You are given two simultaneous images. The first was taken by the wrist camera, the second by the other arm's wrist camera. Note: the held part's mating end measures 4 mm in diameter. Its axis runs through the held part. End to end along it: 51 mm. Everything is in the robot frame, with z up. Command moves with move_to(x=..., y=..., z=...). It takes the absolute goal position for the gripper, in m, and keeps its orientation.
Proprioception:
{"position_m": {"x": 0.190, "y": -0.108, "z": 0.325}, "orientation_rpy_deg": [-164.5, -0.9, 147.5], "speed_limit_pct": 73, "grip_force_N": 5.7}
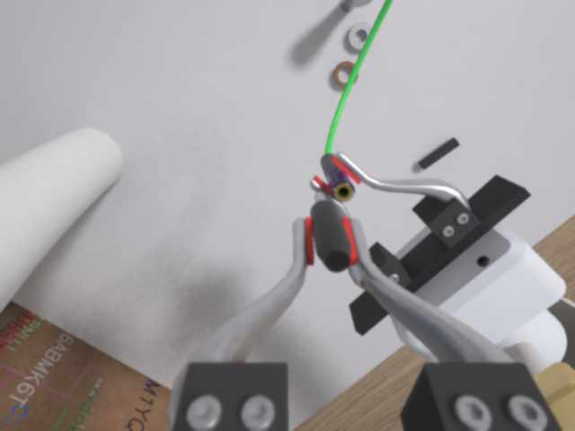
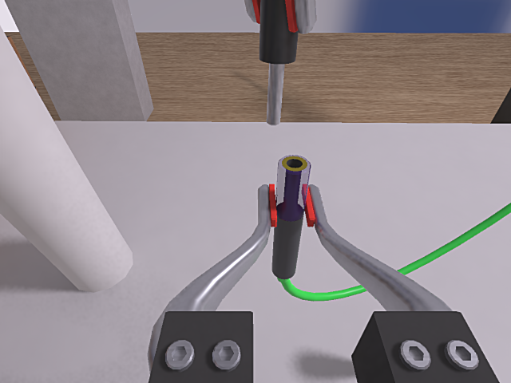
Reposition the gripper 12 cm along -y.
move_to(x=0.190, y=-0.228, z=0.325)
